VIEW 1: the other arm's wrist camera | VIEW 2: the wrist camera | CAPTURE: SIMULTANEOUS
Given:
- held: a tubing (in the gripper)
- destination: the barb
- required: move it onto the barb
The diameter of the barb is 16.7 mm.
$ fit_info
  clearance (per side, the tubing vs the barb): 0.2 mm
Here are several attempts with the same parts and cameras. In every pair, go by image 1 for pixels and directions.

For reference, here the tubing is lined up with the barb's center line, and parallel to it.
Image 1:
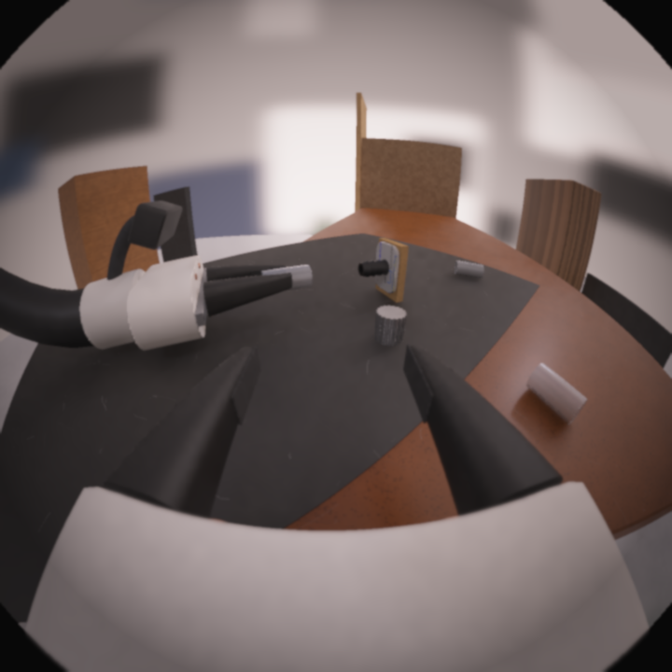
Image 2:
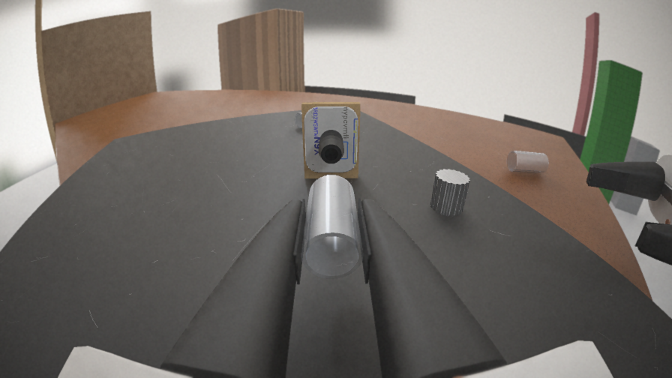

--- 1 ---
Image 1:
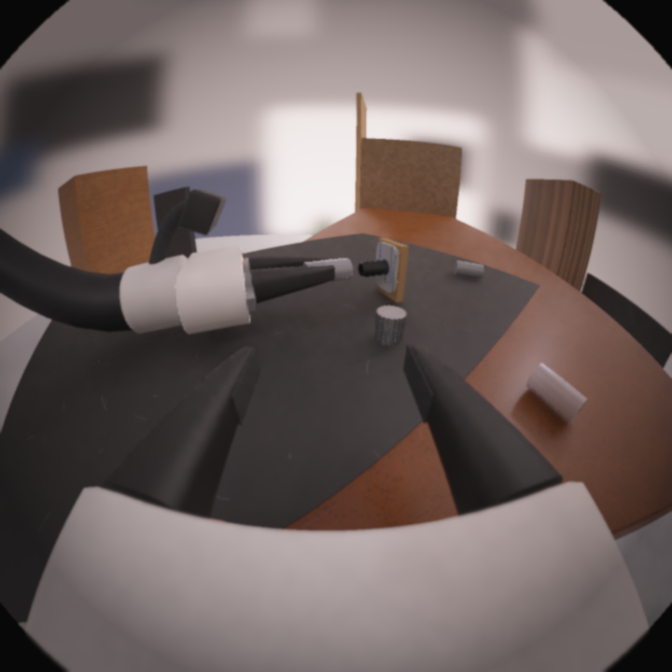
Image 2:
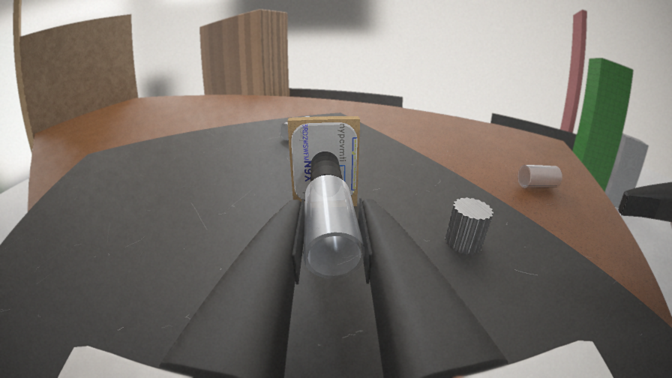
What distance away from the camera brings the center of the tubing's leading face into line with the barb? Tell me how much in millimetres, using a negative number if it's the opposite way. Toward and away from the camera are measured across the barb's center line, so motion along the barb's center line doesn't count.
0.4
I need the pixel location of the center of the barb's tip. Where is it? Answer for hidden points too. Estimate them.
[361, 269]
